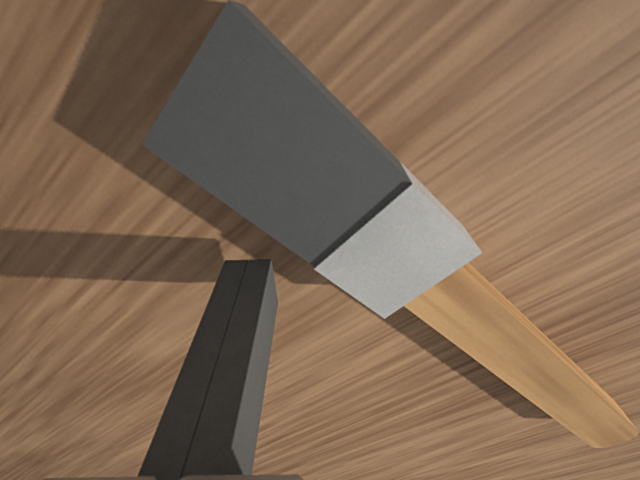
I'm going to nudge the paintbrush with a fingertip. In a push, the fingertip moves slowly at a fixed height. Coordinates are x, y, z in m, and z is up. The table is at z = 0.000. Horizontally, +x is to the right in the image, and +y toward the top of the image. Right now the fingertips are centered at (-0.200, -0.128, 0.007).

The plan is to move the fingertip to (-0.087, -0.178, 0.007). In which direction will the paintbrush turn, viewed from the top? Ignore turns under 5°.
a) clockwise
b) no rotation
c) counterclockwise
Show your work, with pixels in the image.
The push goes from (253, 280) to (582, 384).
In the image, it goes mostly right.
The center of mass is at (455, 298).
The push's line passes below the center of mass.
Pushing right, below the center of mass, turns it counterclockwise.
Answer: c
